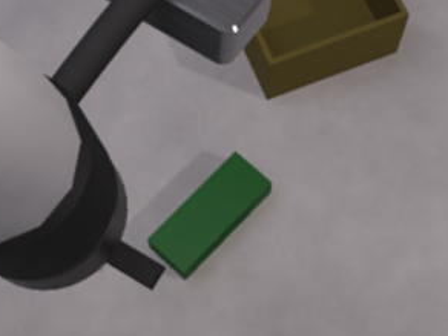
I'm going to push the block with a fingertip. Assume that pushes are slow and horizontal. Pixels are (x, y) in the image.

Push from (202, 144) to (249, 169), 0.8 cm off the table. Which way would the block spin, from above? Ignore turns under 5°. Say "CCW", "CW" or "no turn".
CW

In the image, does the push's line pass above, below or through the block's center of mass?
Above it

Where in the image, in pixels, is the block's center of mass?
(210, 215)

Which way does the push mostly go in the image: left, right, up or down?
right
